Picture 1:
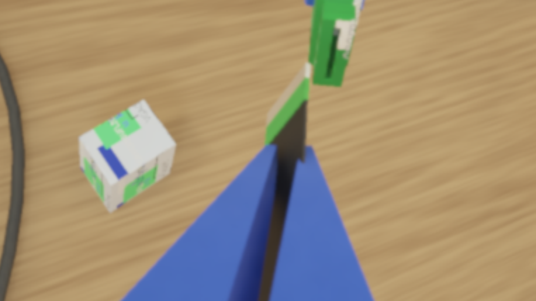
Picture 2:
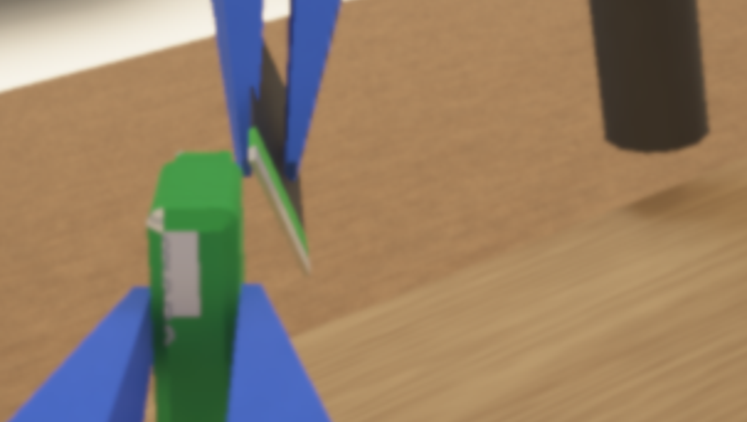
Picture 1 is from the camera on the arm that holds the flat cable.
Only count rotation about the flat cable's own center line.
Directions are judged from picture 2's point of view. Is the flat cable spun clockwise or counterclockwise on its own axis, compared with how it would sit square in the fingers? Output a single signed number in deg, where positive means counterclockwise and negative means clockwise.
28
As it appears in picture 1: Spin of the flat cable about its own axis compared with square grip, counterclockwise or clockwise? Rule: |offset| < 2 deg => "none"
clockwise
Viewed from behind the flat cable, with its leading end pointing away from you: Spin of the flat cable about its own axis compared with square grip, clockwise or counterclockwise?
clockwise
